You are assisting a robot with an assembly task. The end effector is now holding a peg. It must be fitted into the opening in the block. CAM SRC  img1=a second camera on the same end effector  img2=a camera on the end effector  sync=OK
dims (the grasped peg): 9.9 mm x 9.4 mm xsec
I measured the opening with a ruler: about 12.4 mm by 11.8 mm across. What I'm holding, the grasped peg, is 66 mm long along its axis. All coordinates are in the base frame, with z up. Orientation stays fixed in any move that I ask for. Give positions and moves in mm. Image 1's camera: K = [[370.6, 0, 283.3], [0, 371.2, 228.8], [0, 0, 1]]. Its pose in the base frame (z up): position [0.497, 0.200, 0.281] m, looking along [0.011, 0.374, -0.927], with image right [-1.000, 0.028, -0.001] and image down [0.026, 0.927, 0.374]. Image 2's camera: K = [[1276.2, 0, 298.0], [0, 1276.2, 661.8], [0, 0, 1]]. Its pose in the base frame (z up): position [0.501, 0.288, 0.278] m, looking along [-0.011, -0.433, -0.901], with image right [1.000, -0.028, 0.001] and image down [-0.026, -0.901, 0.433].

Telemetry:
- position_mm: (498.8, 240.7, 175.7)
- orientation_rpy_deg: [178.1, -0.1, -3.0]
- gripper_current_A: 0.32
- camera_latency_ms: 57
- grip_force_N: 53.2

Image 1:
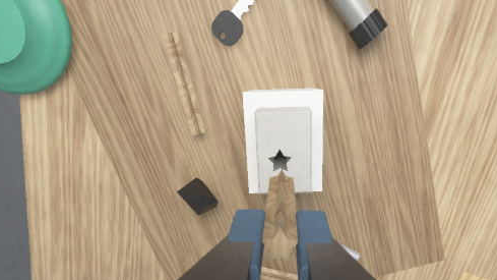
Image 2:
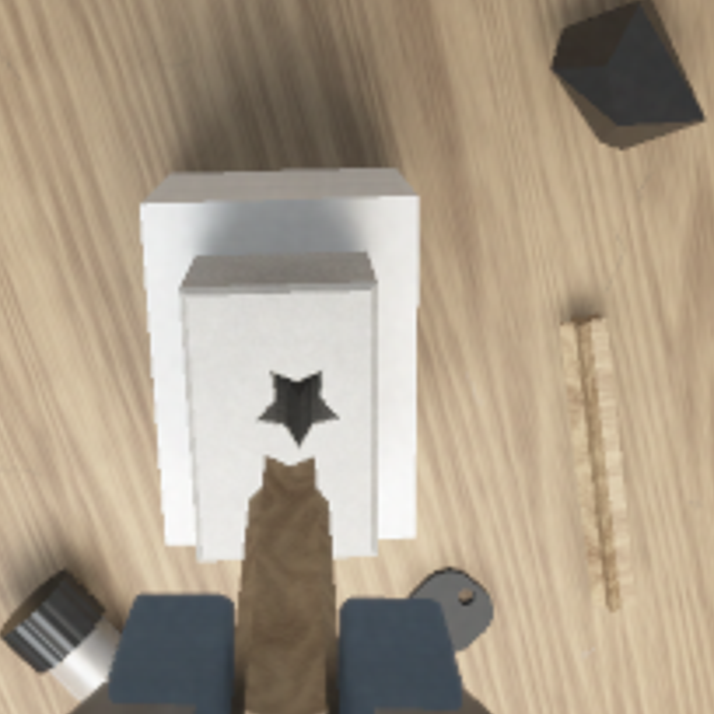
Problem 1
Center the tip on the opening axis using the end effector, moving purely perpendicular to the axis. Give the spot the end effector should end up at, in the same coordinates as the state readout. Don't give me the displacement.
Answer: (499.9, 240.7, 175.7)

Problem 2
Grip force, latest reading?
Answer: 53.2 N

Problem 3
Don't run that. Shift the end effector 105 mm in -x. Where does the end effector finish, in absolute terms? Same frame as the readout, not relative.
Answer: (393.8, 240.7, 175.7)
